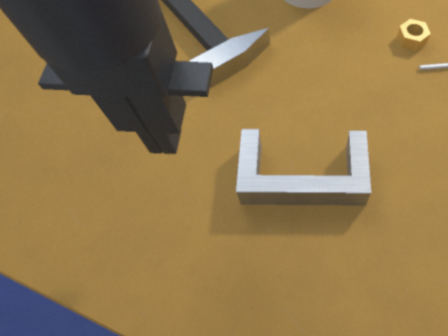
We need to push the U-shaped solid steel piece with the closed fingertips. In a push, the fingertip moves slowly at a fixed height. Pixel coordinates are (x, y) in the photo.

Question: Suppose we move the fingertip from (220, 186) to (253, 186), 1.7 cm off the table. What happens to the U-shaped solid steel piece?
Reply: It slides along with almost no turn.
